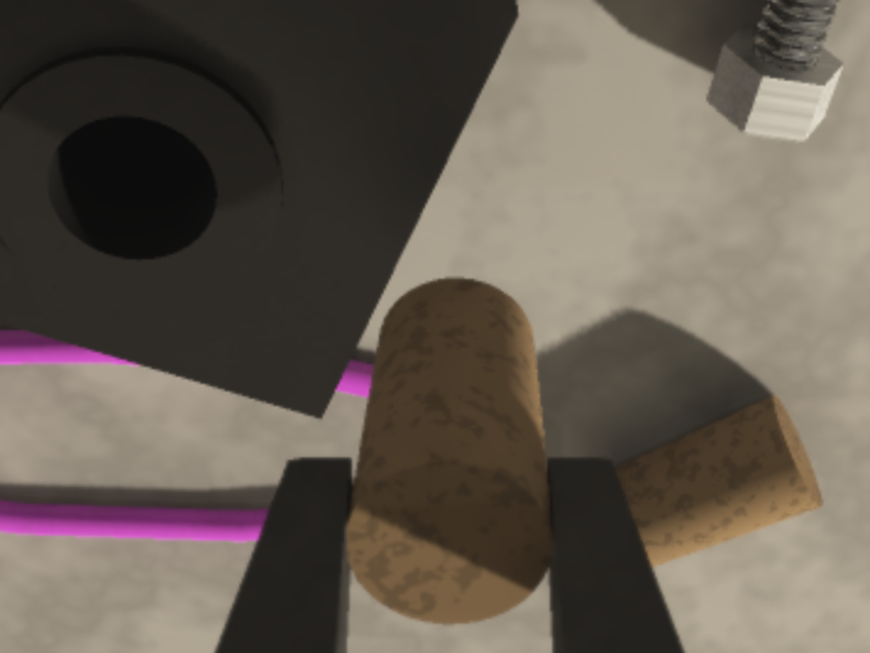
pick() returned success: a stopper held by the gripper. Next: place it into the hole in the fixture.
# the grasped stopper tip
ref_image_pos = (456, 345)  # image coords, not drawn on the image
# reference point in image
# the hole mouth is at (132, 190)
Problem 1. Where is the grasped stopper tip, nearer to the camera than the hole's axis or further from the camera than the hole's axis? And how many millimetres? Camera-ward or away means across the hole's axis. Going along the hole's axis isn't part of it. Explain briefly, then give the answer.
Tip at (456, 345), hole at (132, 190)
Gap along the axis ≈ 9.8 mm
Pushed straight in, it lands at (451, 263)
Its miss has a component of 51.6 px further from the camera
Scale that way ≈ 11.72 px/mm
Offset = 51.6 / 11.72 = 4.4 mm
=> 4.4 mm further
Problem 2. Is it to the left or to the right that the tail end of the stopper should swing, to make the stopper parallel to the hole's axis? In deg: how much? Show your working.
Tip at (456, 345)
20 mm back along its center line: (449, 524)
If it were straight, that would be at (468, 547)
The difference has a component of 21.5 px to the left
At about 16.52 px/mm, that's 21.5 / 16.52 = 1.3 mm
Its tail end leans asin(1.3 / 20) = 4° that way, so its tip points to the right
=> 4° right
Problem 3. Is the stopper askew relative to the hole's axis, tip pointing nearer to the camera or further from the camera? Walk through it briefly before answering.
Tip at (456, 345)
20 mm back along its center line: (449, 524)
If it were straight, that would be at (468, 547)
The difference has a component of 20.4 px nearer to the camera
At about 12.14 px/mm, that's 20.4 / 12.14 = 1.7 mm
Its tail end leans asin(1.7 / 20) = 5° that way, so its tip points further from the camera
=> further
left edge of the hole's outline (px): (47, 184)
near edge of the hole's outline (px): (131, 116)
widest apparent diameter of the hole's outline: 172 px
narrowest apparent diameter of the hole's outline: 141 px
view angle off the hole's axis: 33°
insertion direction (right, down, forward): [-0.03, -0.67, 0.74]
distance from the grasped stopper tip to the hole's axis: 23.3 mm
